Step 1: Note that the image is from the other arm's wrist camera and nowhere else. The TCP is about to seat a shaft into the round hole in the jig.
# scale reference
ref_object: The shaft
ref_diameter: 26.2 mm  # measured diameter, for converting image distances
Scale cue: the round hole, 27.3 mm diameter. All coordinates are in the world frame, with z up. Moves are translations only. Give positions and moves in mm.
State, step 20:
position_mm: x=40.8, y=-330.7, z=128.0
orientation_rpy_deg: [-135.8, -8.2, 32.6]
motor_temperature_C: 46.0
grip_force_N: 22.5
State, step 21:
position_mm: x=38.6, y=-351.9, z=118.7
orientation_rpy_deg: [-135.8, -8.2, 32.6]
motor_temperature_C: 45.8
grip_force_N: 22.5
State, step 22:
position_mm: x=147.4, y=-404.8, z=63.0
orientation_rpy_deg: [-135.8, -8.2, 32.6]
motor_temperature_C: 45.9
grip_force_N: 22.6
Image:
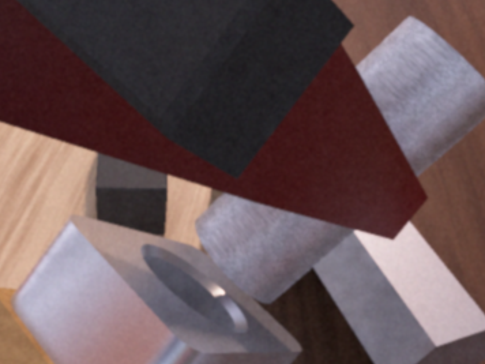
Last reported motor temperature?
45.9 C
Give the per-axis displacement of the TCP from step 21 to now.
x=108.8, y=-52.9, z=-55.7
